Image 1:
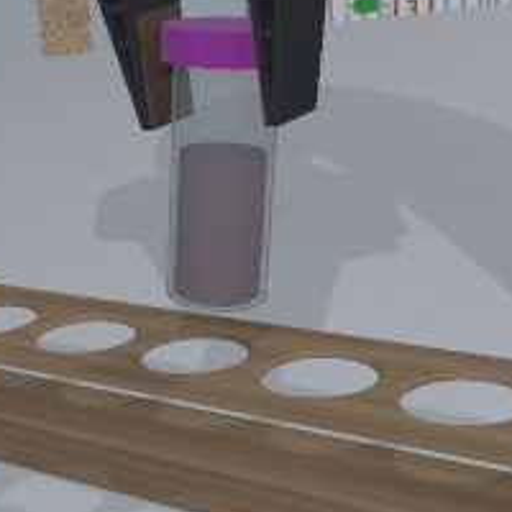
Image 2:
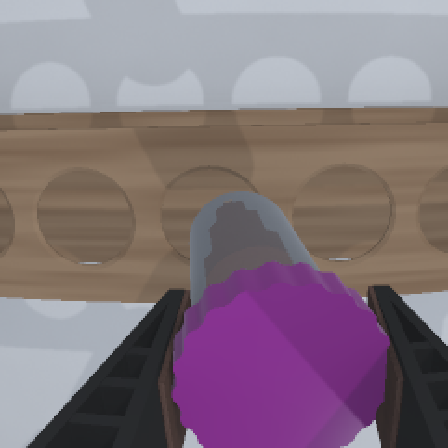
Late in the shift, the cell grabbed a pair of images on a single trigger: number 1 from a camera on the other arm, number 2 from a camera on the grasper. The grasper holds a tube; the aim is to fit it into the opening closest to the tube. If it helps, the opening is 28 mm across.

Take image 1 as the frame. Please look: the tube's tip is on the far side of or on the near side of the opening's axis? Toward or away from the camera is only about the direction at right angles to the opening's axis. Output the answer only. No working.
Near side
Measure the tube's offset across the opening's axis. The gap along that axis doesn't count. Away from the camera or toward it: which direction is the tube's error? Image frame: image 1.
Toward the camera.
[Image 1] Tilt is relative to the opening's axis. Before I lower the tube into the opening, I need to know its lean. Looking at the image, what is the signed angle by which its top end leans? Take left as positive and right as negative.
-6°
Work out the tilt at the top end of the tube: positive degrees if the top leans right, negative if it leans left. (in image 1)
+6°
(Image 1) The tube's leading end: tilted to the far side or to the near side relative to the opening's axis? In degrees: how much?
1° to the far side
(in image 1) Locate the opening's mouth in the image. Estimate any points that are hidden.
(194, 351)
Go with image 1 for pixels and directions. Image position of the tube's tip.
(216, 297)
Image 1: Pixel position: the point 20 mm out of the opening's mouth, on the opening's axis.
(188, 277)
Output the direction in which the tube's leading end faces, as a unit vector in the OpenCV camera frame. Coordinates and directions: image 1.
[0.00, 0.94, 0.35]
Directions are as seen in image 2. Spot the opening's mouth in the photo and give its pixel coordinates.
(211, 219)
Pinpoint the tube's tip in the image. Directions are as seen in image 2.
(240, 239)
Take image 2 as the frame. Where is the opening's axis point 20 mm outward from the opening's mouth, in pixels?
(206, 247)
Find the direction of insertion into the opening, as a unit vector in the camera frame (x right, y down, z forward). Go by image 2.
[-0.06, -0.18, 0.98]
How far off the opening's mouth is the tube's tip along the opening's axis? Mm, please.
16 mm
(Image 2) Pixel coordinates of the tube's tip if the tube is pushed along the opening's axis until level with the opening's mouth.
(240, 219)
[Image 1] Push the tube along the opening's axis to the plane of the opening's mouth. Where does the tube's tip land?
(220, 355)
